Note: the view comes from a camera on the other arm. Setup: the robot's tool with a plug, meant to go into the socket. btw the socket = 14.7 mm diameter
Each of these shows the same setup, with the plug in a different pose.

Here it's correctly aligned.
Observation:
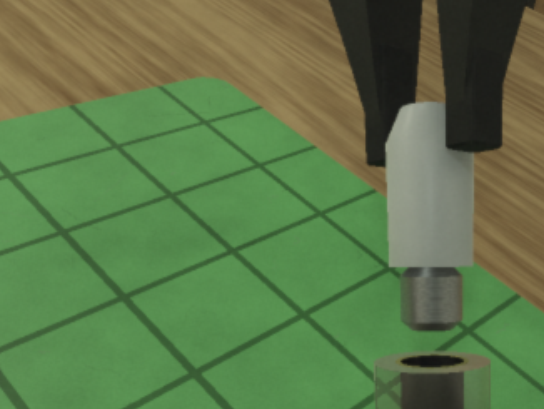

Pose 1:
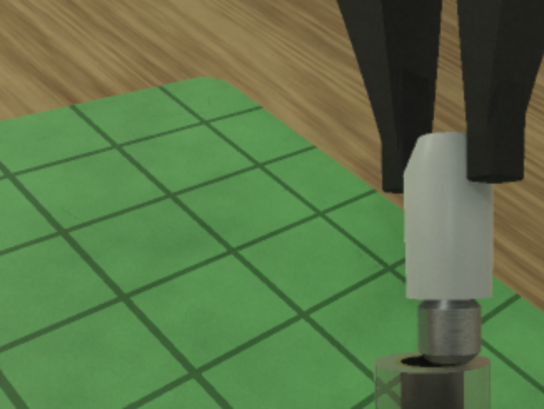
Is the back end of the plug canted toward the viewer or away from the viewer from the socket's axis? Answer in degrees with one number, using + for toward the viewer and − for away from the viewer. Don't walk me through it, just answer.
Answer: 0
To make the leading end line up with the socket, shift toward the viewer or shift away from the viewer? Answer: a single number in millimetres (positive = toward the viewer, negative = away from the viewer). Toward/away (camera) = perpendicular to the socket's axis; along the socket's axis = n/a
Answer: -4.1
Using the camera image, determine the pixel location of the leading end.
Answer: (450, 359)

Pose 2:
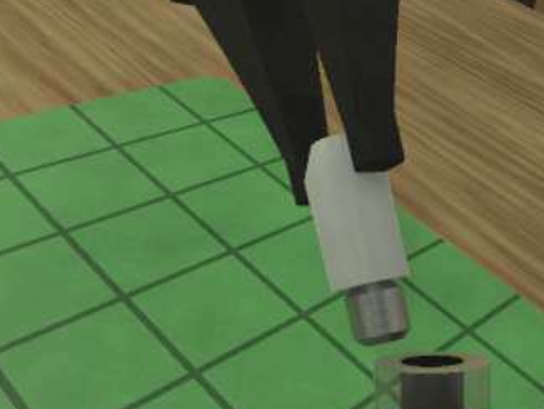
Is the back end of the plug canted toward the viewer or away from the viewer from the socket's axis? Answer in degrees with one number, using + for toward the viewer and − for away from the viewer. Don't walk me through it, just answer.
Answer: -5
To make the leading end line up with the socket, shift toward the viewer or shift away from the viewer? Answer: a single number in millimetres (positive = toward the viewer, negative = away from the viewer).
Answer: 5.7
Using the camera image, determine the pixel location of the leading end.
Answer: (384, 342)

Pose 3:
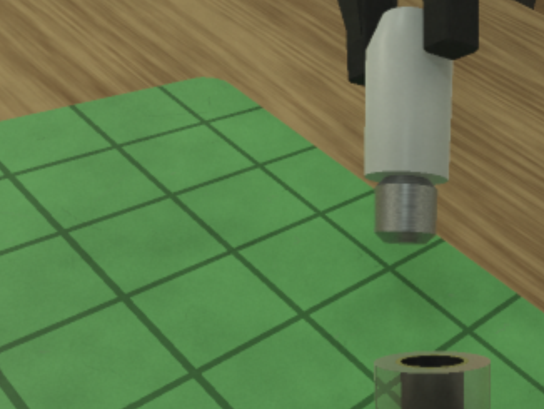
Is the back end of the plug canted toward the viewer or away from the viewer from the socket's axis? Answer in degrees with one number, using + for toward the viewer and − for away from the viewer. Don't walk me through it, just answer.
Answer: -2
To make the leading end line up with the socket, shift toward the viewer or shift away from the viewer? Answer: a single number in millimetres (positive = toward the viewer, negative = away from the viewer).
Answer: 4.2
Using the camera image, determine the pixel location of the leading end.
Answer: (405, 243)
